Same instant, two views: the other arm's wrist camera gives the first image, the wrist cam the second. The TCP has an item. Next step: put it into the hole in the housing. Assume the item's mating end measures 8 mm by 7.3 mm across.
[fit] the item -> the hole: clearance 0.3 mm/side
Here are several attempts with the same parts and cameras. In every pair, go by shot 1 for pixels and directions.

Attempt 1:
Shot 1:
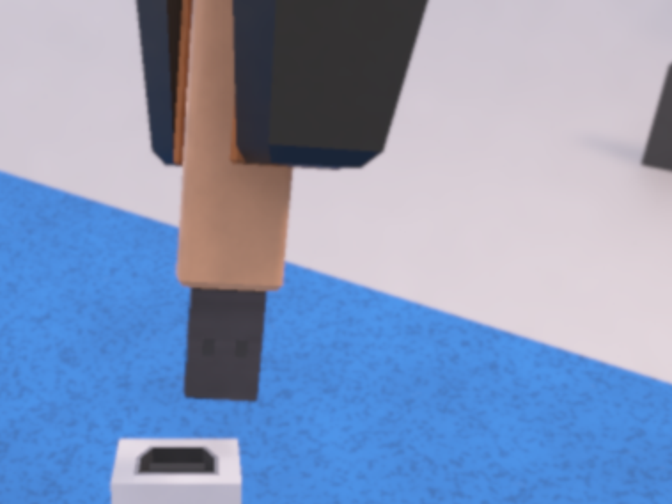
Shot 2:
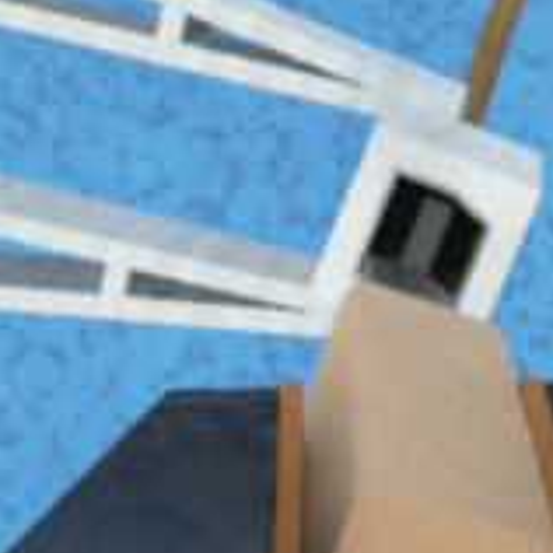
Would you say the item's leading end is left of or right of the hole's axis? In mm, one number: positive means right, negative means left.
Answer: 4.7

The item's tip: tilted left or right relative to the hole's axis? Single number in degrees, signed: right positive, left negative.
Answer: -3

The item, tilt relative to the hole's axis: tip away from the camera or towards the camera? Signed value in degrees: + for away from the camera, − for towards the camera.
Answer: -8
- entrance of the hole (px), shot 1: (177, 460)
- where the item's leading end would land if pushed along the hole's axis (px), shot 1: (217, 459)

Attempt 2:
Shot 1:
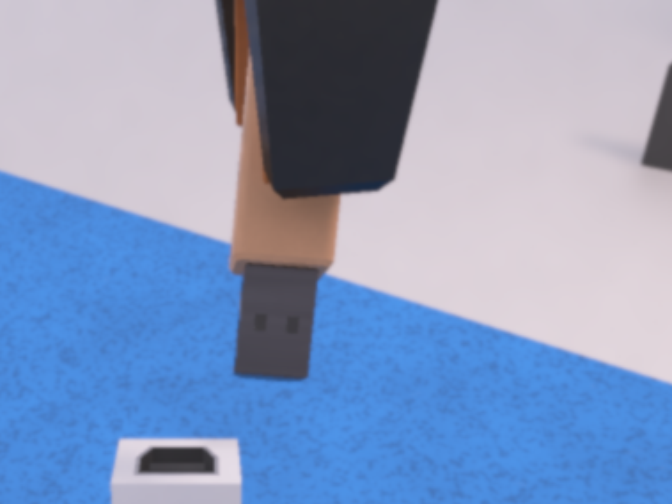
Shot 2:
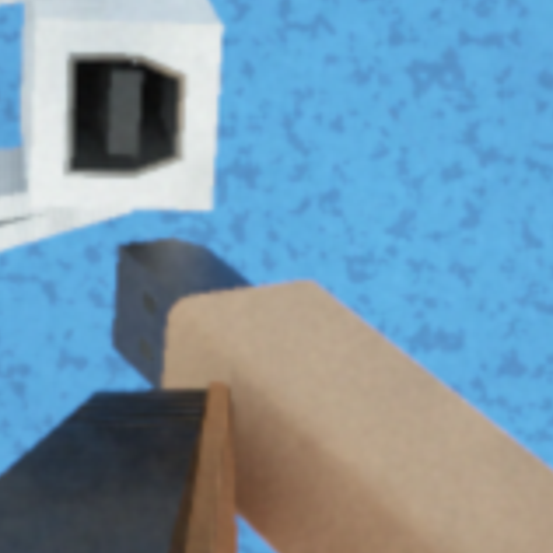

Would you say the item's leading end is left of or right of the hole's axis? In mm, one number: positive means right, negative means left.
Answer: 10.2

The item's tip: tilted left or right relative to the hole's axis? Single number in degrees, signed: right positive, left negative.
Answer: -4

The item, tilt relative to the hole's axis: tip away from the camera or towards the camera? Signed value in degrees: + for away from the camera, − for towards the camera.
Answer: -21

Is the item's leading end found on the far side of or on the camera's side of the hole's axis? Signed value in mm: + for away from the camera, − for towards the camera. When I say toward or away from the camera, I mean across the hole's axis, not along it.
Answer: 2.4
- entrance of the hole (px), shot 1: (177, 460)
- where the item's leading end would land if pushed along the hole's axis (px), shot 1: (265, 453)

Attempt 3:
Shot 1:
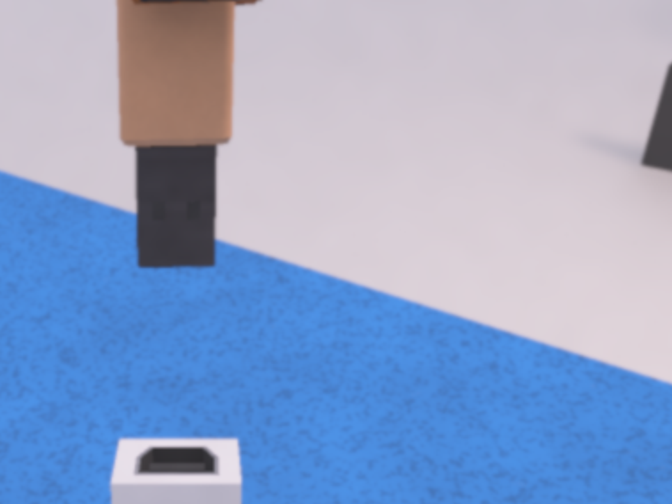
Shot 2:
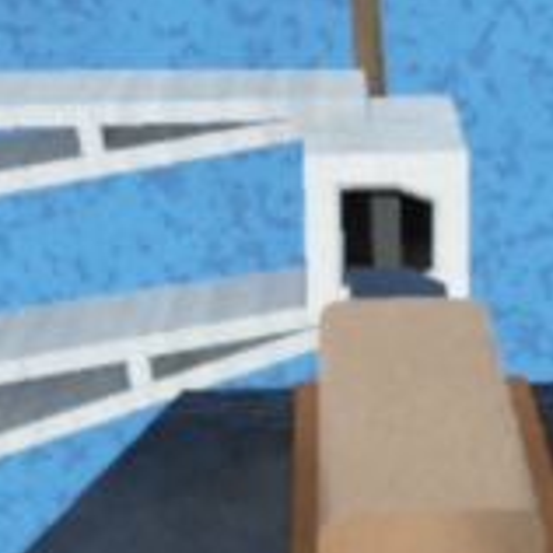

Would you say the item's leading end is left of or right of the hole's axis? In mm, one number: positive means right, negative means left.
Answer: 0.0

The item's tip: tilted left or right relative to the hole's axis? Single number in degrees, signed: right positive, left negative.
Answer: 0

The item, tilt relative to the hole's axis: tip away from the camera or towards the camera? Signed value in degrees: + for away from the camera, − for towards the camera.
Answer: 0

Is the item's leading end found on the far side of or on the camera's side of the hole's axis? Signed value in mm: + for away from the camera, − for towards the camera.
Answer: 0.0
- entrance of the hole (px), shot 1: (177, 460)
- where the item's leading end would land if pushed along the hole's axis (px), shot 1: (177, 460)
